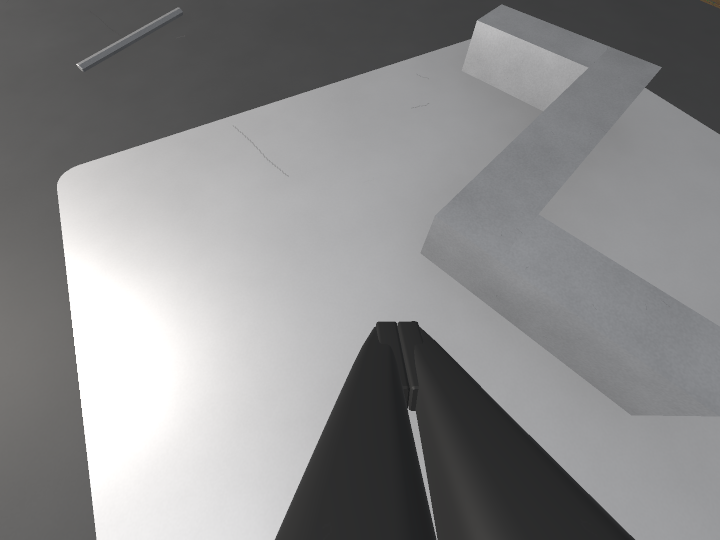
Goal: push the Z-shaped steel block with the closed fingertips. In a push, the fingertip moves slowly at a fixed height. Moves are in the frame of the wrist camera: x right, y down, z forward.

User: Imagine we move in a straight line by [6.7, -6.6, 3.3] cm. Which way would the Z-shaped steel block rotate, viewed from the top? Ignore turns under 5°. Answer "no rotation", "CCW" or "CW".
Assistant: no rotation

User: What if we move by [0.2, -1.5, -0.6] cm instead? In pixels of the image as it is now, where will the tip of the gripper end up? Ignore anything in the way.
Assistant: [405, 287]

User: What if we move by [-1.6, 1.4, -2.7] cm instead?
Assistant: [347, 410]

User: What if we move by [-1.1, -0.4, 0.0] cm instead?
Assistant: [363, 318]

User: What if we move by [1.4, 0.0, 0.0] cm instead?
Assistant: [436, 331]
